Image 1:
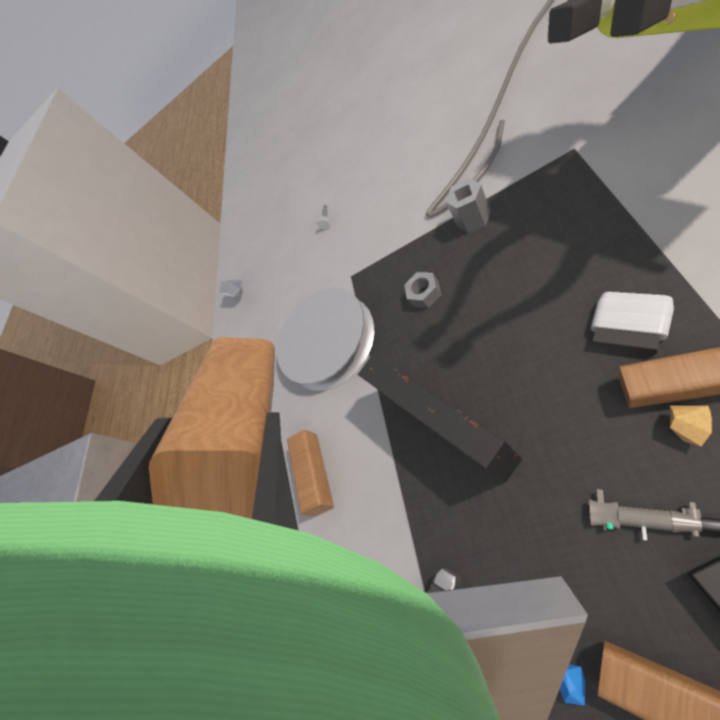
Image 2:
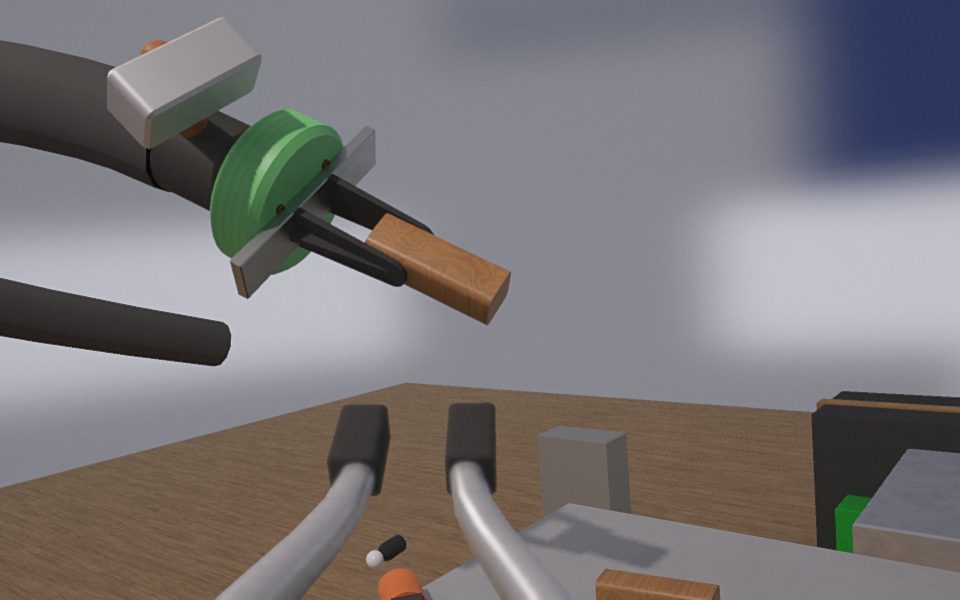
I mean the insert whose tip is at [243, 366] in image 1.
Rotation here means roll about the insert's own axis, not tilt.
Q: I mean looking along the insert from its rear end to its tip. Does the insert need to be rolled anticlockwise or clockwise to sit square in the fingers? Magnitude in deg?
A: anticlockwise, 5 deg

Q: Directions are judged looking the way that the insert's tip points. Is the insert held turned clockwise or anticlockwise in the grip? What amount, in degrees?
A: clockwise, 5 deg
